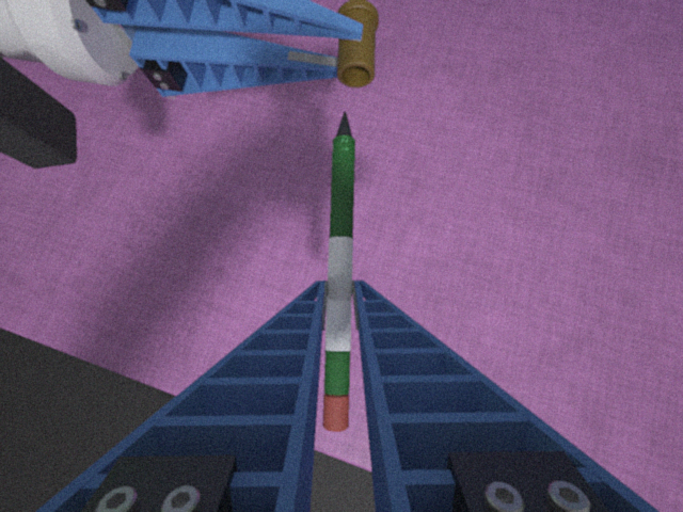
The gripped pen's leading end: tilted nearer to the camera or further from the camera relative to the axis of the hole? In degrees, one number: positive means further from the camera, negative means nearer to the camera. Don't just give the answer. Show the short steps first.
If it were straight, the gripped pen would be seen about 58° from end-on
It's seen about 58° from end-on
Its rear end leans 58 - 58 = 0°
Final answer: 0
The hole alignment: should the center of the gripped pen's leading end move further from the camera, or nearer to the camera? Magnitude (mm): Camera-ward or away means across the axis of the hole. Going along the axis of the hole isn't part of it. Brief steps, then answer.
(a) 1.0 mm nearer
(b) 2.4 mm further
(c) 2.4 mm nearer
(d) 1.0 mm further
Leading end at x=344, y=112, hole at x=356, y=76
Gap along the axis ≈ 20.6 mm
Pushed straight in, it lands at x=346, y=72
Its miss has a component of 3.4 px nearer to the camera
Scale that way ≈ 1.41 px/mm
Offset = 3.4 / 1.41 = 2.4 mm
Final answer: b
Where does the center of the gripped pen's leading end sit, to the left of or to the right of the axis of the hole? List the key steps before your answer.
Leading end at x=344, y=112, hole at x=356, y=76
Gap along the axis ≈ 20.6 mm
Pushed straight in, it lands at x=346, y=72
Its miss has a component of 10.0 px to the left
Scale that way ≈ 2.06 px/mm
Offset = 10.0 / 2.06 = 4.9 mm
Final answer: left
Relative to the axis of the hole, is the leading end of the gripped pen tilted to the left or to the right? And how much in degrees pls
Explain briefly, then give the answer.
Leading end at x=344, y=112
50 mm back along its center line: x=341, y=213
If it were straight, that would be at x=341, y=213
The difference has a component of 0.0 px to the right
At about 2.22 px/mm, that's 0.0 / 2.22 = 0.0 mm
Its rear end leans asin(0.0 / 50) = 0° that way
Final answer: 0°
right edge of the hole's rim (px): x=370, y=76
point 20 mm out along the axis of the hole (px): x=355, y=113
